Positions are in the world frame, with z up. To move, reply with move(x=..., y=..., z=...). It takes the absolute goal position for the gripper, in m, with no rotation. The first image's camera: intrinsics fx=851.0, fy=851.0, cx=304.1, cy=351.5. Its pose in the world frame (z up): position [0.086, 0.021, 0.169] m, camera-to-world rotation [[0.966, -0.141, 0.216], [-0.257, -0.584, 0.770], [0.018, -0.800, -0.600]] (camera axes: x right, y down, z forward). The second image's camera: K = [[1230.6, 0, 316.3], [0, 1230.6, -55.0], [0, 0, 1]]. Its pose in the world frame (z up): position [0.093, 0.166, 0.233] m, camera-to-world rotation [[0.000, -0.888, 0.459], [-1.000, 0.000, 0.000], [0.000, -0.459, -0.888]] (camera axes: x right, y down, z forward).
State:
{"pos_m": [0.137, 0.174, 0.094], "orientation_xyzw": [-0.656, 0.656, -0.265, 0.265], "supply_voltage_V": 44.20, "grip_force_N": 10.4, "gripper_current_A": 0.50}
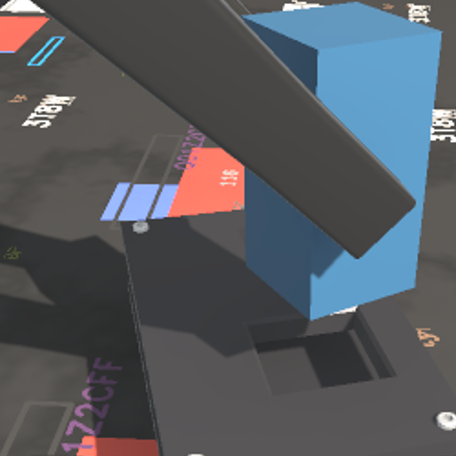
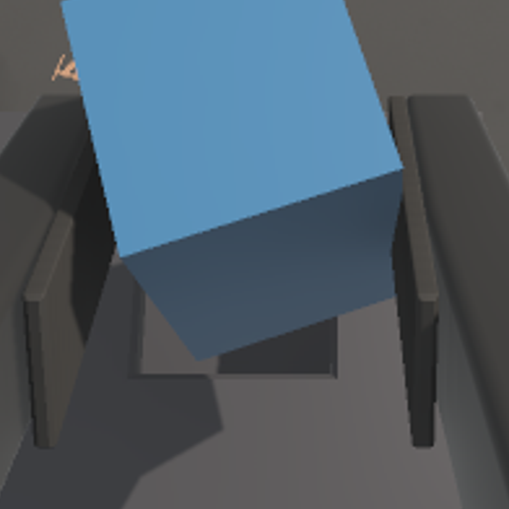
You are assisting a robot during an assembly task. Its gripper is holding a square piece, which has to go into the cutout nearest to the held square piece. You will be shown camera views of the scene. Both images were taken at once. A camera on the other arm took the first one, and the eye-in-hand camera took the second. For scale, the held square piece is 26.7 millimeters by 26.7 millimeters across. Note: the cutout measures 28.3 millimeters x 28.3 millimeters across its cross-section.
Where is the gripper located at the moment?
[0.137, 0.174, 0.094]
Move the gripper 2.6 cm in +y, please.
move(x=0.137, y=0.200, z=0.094)
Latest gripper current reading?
0.50 A
